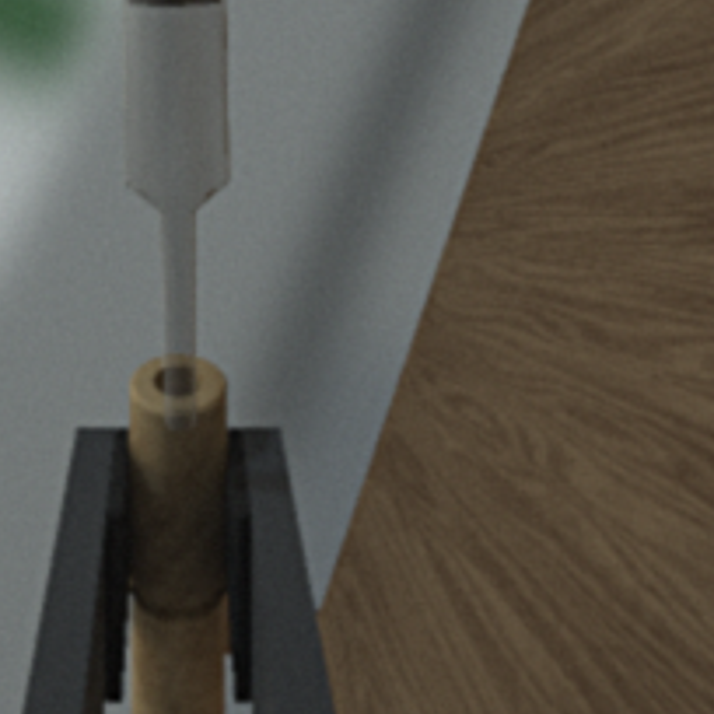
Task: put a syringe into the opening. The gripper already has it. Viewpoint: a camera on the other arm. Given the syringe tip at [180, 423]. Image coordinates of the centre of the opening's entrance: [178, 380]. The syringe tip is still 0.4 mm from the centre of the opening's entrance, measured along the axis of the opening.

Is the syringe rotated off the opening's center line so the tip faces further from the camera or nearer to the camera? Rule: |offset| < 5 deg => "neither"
nearer
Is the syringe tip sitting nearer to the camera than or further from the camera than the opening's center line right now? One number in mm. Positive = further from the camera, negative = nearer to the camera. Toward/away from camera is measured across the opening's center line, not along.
-7.3
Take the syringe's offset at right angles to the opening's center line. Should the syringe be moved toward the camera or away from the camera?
away from the camera
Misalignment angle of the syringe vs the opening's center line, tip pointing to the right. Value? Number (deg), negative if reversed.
+0.9
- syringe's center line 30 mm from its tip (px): [175, 116]
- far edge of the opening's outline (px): [178, 364]
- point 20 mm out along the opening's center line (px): [178, 199]
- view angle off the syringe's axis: 62.5 deg
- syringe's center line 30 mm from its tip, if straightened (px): [180, 128]
